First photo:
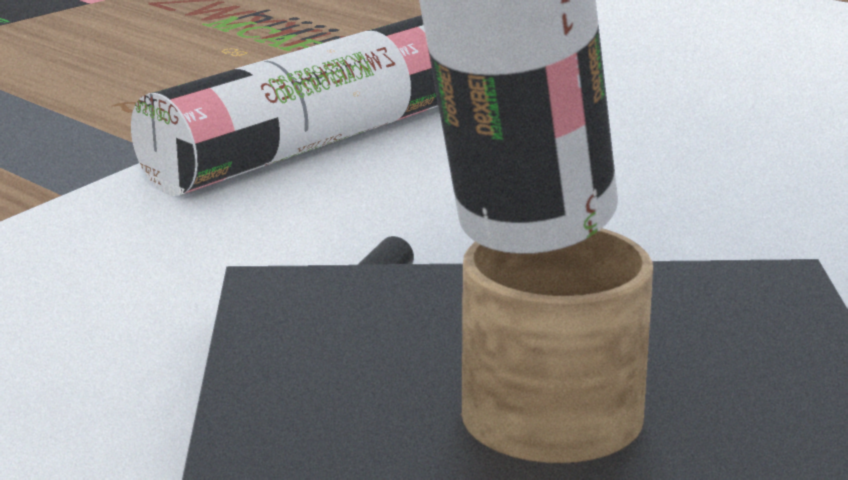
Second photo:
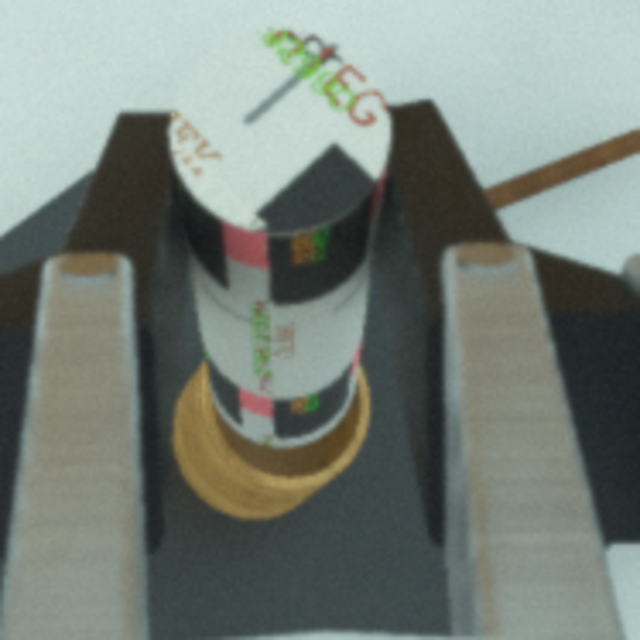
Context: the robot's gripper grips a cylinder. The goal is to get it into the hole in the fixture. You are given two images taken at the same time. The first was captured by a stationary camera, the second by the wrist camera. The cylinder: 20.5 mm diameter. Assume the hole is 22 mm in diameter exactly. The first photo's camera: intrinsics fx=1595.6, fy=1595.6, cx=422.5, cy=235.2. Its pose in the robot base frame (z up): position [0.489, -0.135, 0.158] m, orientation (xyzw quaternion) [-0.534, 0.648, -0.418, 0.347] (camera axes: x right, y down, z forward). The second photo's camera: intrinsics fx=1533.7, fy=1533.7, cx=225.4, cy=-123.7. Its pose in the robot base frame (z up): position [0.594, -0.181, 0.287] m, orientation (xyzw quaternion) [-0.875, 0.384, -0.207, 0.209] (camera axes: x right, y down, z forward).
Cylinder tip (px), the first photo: (537, 205)
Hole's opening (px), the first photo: (557, 258)
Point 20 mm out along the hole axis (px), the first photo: (562, 113)
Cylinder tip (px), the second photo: (282, 370)
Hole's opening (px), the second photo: (286, 397)
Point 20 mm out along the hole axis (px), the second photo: (322, 359)
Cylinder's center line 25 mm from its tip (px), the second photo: (281, 315)
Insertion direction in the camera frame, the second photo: [-0.20, 0.53, 0.83]
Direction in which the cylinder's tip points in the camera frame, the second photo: [0.03, 0.54, 0.84]
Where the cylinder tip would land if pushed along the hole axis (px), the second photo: (269, 384)
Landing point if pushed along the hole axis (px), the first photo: (536, 261)
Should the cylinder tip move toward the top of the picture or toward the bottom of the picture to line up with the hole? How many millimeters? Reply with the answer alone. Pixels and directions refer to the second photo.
2 mm down
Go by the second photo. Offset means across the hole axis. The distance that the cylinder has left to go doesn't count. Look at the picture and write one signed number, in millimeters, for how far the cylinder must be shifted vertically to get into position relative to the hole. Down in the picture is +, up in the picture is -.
+2 mm
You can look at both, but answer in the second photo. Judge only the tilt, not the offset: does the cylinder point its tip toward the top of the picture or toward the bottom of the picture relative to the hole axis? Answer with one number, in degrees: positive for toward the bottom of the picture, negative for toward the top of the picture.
+0.5
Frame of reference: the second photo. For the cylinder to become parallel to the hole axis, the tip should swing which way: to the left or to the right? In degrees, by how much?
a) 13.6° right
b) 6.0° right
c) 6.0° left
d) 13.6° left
d
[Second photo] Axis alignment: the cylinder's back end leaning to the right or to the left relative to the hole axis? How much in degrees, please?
13.6° left
